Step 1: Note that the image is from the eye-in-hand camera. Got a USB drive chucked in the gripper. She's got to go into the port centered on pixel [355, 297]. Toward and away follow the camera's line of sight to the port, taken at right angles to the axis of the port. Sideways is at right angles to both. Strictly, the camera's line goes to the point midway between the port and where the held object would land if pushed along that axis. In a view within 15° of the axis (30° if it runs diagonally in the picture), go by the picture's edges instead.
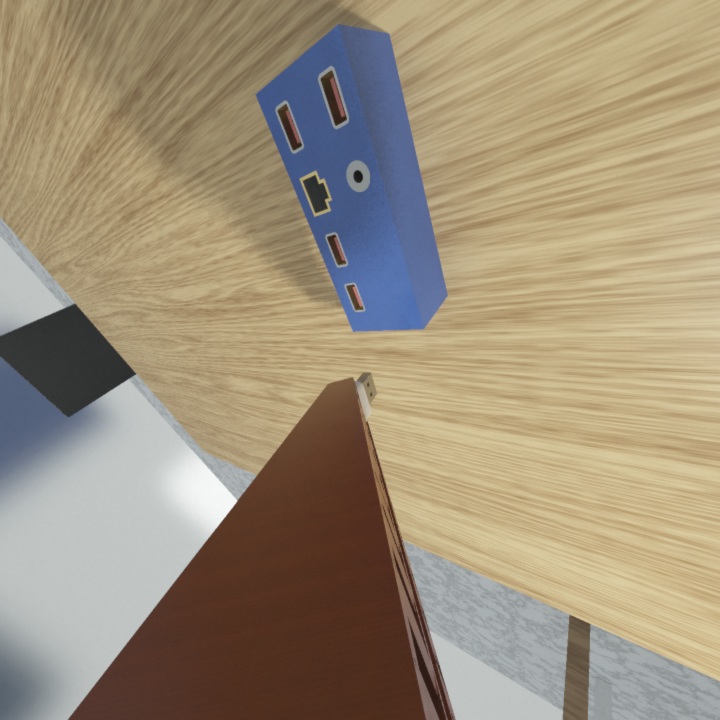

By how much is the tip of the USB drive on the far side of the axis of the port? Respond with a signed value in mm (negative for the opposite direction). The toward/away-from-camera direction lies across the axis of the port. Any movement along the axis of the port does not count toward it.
20

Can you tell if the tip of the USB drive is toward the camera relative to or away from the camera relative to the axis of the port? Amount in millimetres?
away, 20 mm

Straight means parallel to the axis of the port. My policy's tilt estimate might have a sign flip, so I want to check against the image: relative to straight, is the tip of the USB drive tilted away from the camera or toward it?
The tip is tilted away from the camera.

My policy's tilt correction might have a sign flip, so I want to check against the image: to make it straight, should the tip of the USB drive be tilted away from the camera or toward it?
The tip should be tilted toward the camera.

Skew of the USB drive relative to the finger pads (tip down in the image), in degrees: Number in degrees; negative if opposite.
0
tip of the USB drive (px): (370, 383)
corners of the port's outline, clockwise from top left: (345, 285), (354, 284), (364, 309), (355, 310)
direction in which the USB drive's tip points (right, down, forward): [0.43, -0.47, 0.77]

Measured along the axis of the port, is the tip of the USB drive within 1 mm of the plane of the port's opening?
no
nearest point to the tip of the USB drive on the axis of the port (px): (337, 313)
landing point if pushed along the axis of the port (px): (384, 364)
